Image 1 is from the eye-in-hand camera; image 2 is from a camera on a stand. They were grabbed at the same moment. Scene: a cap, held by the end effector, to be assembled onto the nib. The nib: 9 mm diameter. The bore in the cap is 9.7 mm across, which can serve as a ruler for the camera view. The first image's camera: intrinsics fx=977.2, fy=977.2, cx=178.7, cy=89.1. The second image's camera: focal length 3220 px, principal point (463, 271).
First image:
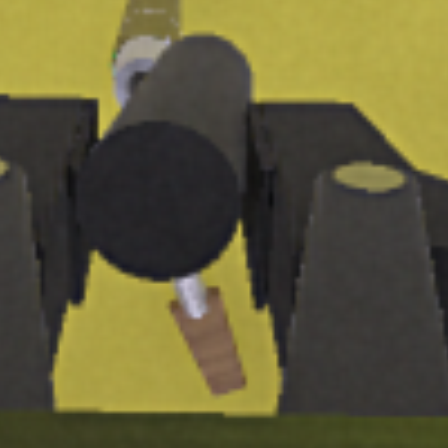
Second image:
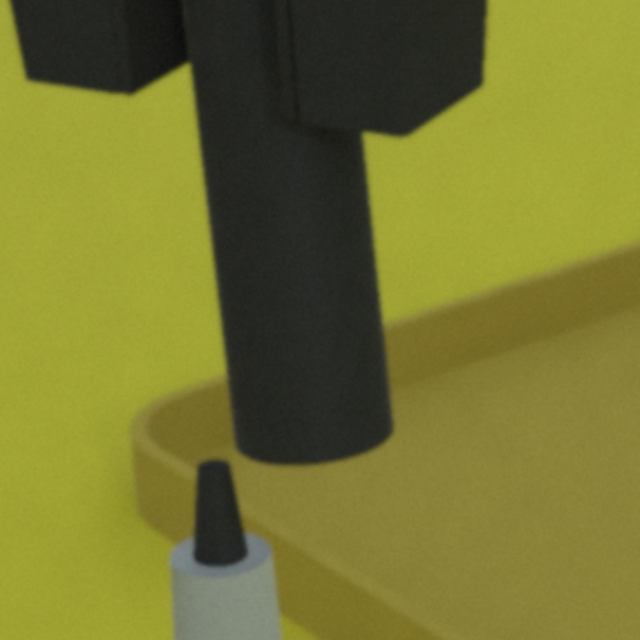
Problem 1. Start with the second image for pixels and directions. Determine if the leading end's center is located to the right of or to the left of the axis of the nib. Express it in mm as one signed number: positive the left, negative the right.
-8.2
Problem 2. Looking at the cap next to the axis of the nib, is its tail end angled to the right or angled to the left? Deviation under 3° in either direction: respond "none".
none
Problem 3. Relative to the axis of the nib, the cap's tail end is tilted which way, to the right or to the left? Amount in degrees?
Left, 2°
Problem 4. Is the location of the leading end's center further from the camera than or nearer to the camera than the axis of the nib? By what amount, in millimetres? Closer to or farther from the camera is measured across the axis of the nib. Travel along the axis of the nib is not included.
Nearer, 1.6 mm
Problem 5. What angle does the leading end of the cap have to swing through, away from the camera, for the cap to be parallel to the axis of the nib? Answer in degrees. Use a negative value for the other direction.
+6
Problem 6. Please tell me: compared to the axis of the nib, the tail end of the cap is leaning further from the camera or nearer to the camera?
Further
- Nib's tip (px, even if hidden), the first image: (141, 103)
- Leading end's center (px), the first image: (202, 83)
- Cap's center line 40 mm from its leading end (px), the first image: (169, 171)
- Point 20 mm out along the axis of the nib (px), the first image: (134, 154)
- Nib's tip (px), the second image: (213, 466)
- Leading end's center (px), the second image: (315, 439)
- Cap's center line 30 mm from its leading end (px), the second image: (273, 68)
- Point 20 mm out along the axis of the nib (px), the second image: (194, 232)
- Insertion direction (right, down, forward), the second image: [0.04, 0.93, 0.38]
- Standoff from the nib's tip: 2.4 mm
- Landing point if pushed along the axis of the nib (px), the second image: (316, 467)
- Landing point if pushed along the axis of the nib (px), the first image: (202, 78)
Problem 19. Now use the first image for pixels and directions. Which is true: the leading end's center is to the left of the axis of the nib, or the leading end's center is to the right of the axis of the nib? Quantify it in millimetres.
Right, 7.6 mm
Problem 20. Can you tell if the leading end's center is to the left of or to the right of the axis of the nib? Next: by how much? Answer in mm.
Right, 7.6 mm
